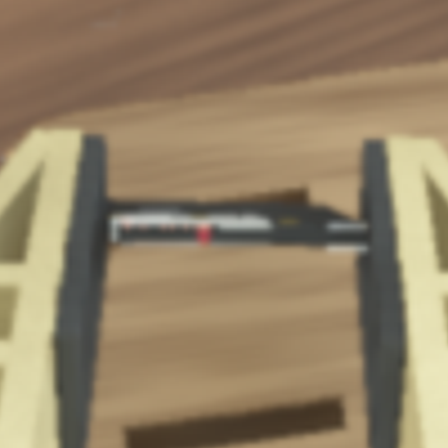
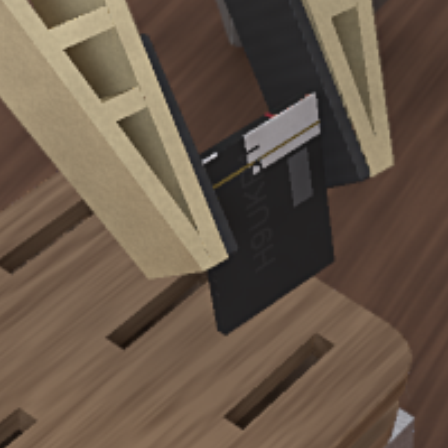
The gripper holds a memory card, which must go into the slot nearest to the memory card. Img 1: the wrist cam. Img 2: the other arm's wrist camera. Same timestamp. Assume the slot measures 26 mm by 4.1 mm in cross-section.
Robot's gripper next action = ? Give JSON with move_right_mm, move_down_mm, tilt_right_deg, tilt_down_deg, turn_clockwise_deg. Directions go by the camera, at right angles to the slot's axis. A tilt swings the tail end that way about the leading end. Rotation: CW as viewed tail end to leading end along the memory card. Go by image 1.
{"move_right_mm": -1.6, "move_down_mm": -2.7, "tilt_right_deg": -5, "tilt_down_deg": -15, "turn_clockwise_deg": -10}
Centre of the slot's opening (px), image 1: [202, 218]
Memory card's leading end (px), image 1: [215, 210]
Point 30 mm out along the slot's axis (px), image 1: [199, 163]
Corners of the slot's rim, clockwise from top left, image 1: [92, 216], [308, 185], [313, 219], [96, 250]
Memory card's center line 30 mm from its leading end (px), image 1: [239, 233]
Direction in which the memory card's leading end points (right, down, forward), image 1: [-0.10, -0.03, 0.99]
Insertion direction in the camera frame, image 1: [-0.02, 0.23, 0.97]
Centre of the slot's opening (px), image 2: [280, 380]
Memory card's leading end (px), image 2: [277, 296]
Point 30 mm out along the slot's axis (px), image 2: [306, 251]
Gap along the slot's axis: 18.8 mm
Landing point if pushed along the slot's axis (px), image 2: [262, 374]
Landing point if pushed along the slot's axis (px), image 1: [215, 241]
